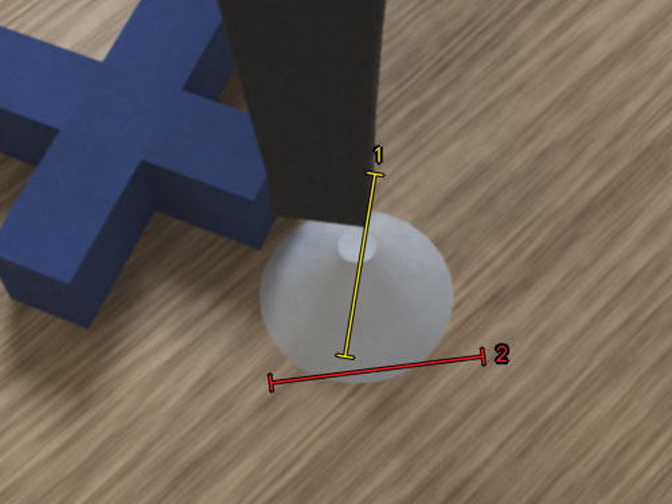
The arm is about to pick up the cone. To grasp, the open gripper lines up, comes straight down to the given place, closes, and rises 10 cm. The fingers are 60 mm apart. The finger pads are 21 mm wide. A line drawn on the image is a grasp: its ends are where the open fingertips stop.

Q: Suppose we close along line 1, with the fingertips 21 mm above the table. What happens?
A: It slips out of the fingers as they lift.
